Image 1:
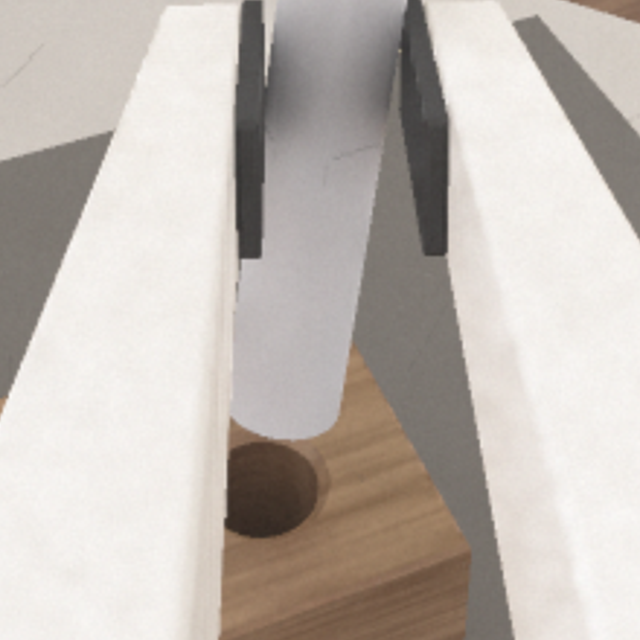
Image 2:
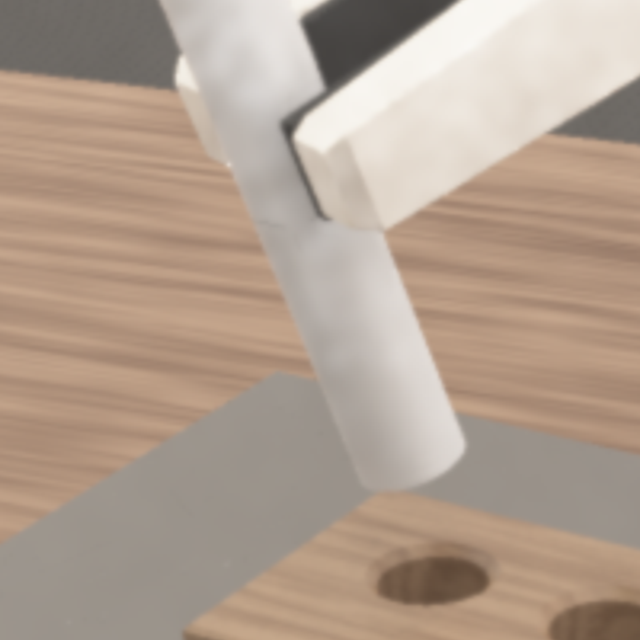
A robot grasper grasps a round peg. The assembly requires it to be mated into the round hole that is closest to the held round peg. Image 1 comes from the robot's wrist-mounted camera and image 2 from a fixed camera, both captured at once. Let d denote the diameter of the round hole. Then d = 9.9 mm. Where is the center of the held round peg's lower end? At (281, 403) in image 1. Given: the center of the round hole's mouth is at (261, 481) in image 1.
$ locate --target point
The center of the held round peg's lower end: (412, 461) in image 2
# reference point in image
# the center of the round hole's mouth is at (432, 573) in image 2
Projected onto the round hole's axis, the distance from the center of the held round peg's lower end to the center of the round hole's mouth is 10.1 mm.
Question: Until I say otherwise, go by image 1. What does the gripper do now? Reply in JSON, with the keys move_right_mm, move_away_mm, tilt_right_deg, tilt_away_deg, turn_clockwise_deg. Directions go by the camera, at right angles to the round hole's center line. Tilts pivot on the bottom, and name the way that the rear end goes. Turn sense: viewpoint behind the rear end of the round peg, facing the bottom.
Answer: {"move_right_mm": -1.9, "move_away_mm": 0.0, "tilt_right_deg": -8, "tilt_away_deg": -14, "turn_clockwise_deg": 0}
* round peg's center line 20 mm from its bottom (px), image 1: (313, 190)
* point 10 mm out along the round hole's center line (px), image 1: (258, 405)
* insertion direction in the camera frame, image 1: [0.01, 0.80, 0.60]
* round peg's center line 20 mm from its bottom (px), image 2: (329, 257)
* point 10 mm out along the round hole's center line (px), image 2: (425, 469)
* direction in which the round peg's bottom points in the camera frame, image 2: [0.31, 0.81, 0.50]
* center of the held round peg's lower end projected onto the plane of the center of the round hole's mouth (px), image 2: (419, 565)
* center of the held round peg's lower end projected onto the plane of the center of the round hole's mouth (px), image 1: (283, 480)
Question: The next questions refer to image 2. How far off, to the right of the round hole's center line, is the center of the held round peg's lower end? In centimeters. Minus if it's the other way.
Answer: -0.11
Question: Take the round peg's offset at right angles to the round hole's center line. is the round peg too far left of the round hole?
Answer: yes
